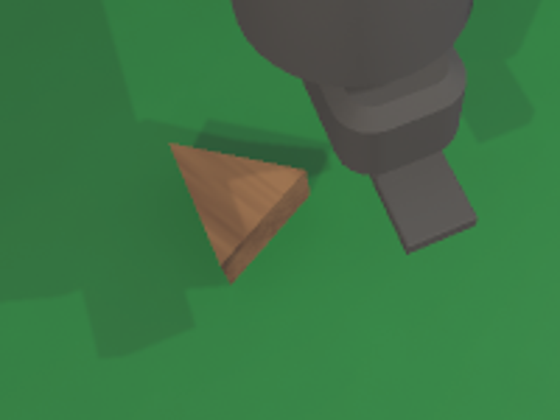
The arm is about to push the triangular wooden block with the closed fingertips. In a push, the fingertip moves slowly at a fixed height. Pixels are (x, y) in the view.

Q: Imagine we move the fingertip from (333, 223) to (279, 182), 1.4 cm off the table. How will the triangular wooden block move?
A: It slides, and turns counterclockwise by about 25° (seen from above).

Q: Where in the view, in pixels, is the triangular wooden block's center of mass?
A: (236, 203)
